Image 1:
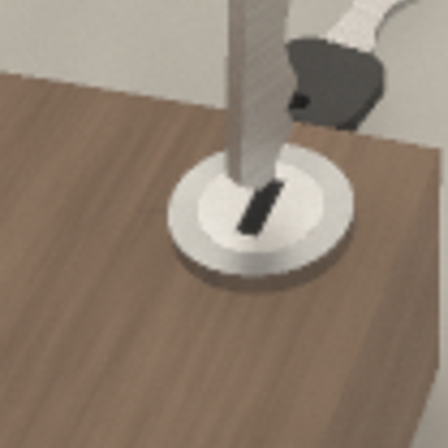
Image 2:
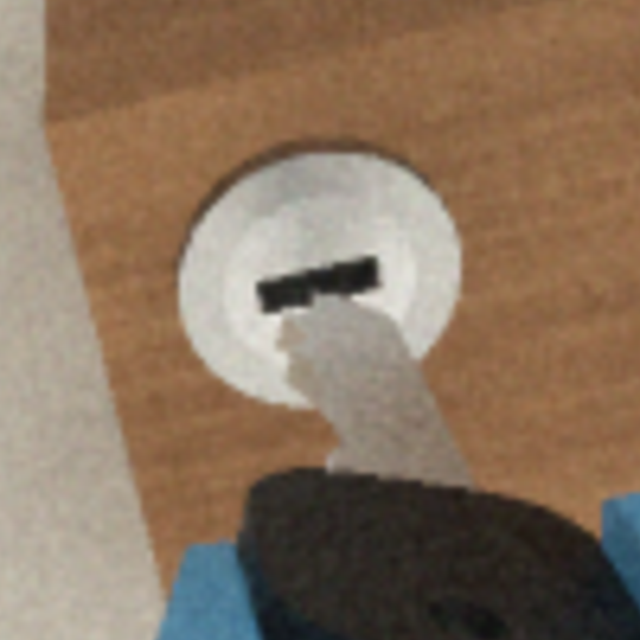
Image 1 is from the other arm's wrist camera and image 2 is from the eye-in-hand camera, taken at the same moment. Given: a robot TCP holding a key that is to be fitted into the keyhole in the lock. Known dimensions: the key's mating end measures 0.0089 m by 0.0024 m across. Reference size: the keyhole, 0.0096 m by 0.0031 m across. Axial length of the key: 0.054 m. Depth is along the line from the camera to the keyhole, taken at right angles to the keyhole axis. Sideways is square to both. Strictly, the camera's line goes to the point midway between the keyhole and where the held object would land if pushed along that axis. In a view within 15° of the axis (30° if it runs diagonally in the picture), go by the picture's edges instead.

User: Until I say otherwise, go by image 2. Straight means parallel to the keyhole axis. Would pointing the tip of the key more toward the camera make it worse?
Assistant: No

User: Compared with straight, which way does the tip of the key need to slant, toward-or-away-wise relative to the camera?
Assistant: Toward the camera

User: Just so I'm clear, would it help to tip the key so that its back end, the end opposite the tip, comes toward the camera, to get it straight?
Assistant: No

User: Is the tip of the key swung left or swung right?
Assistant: It's swung left.

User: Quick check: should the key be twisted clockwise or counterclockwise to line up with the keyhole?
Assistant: counterclockwise

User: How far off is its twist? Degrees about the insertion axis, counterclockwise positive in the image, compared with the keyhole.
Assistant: -23
